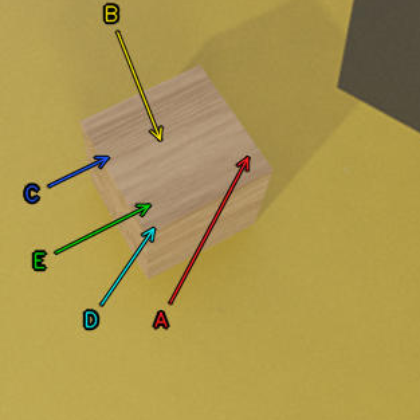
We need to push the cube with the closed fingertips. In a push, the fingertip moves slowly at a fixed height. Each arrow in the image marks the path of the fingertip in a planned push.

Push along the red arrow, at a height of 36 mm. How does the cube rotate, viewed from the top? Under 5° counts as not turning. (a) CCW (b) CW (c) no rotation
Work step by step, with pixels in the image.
The push goes from [170, 302] to [247, 158].
In the image, it goes mostly up.
The center of mass is at [172, 176]. Projected to the push's height, it's at [173, 163].
The push's line passes right of the center of mass.
Pushing up, right of the center of mass, turns it counterclockwise.
Answer: a
